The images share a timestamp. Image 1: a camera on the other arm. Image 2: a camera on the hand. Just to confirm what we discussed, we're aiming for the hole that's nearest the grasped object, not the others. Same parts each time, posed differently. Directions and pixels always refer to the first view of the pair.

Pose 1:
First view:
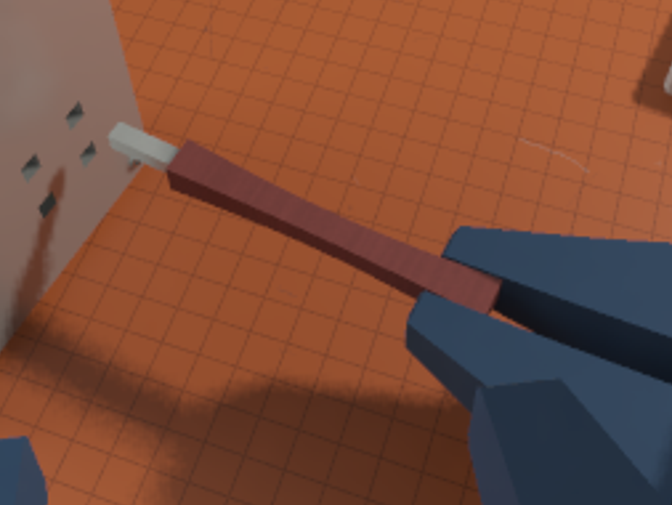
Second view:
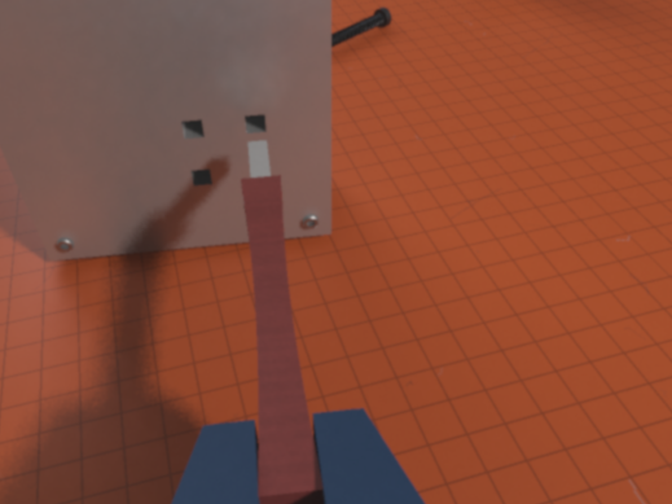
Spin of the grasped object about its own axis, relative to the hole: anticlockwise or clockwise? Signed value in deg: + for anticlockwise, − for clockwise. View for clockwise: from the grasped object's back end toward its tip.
0

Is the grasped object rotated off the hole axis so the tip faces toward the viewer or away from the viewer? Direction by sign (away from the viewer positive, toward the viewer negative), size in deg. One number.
0

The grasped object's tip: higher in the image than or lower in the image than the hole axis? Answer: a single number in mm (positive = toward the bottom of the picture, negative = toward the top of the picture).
0

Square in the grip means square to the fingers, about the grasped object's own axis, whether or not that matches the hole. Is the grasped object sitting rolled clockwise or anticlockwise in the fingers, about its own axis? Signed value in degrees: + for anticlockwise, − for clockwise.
0

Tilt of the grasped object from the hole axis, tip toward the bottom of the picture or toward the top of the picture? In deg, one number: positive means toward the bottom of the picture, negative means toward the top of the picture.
0
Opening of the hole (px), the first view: (74,116)
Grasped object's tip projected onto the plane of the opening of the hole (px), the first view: (74,116)

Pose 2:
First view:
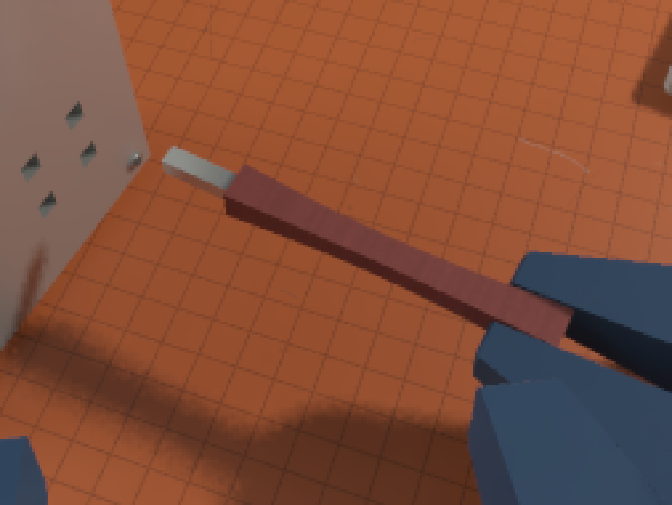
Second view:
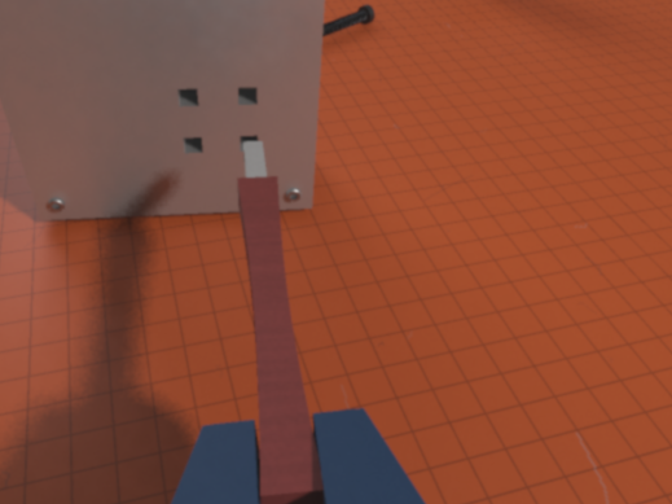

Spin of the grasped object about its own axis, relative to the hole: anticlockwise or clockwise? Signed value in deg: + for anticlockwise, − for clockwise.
0

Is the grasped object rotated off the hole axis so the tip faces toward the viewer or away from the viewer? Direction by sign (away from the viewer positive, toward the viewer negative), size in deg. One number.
0

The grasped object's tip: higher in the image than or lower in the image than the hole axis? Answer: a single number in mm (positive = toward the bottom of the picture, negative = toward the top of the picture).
0

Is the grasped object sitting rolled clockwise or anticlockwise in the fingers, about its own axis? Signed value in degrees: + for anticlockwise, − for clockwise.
-4

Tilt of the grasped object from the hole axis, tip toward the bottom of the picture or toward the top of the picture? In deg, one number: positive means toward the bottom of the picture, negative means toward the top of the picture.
0
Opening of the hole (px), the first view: (74,116)
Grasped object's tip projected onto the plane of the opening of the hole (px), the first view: (75,116)

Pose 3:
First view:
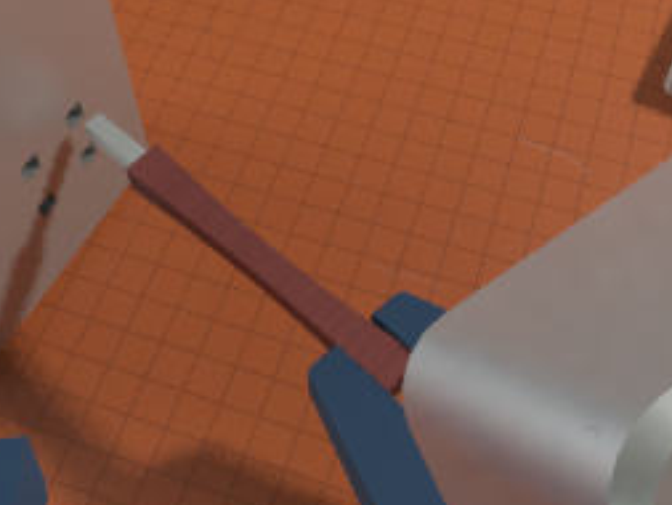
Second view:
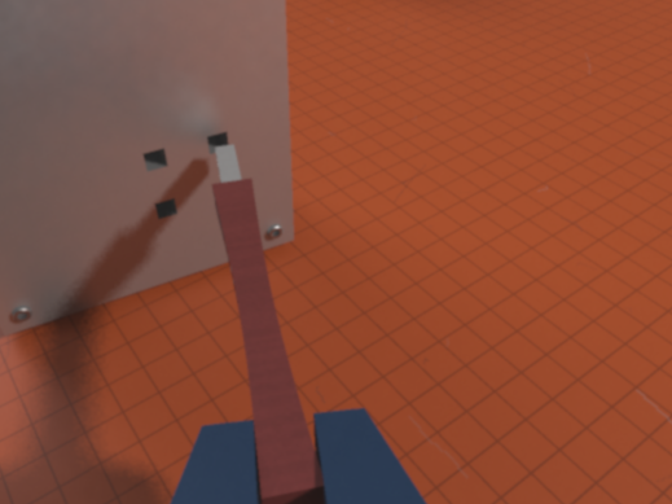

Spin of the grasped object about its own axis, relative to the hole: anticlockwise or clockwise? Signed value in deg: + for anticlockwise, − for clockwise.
1

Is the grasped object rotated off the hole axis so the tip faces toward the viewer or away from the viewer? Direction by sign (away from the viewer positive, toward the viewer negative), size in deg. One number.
7

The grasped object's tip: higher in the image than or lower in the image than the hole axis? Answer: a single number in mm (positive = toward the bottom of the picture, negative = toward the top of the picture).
0

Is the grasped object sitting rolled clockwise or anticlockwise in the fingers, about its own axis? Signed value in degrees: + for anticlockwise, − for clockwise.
0

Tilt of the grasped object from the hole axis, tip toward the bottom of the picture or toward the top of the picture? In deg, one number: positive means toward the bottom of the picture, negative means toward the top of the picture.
-13
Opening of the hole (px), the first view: (74,116)
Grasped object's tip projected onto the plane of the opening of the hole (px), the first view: (74,115)

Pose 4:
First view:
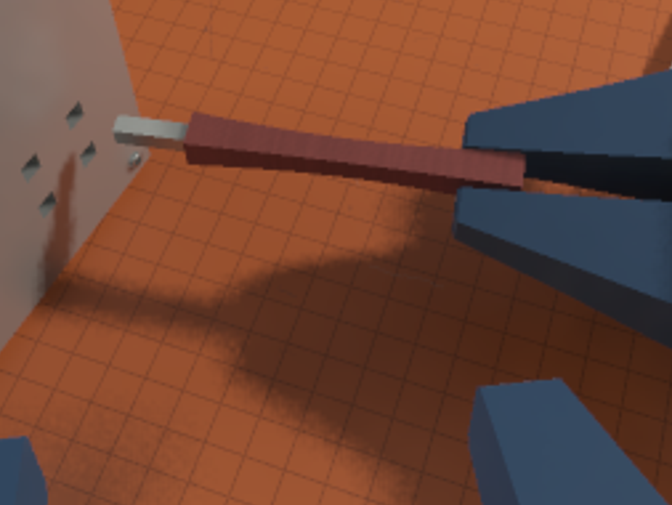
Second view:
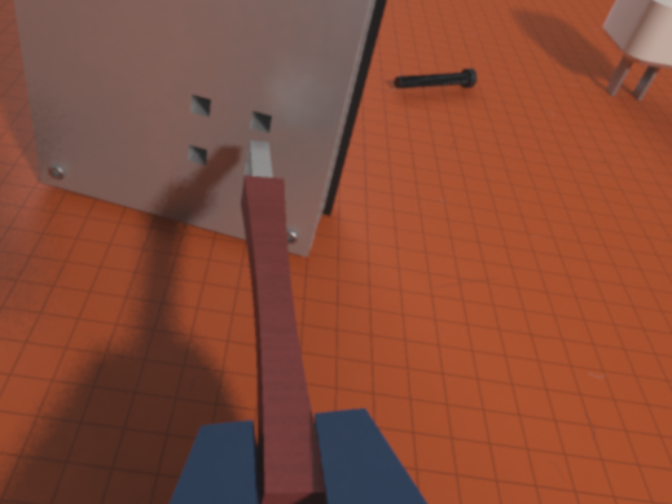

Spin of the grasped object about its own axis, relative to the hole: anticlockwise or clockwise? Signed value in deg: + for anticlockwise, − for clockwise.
0

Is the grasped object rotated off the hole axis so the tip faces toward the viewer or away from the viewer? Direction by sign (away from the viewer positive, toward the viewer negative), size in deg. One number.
-9

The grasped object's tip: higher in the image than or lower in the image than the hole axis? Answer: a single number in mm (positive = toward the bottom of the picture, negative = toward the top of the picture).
-1

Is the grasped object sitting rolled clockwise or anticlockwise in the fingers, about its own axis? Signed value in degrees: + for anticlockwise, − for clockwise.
-12

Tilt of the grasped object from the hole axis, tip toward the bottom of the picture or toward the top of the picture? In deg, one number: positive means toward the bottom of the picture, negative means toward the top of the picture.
17
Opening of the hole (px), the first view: (74,116)
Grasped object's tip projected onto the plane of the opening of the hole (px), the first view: (81,112)
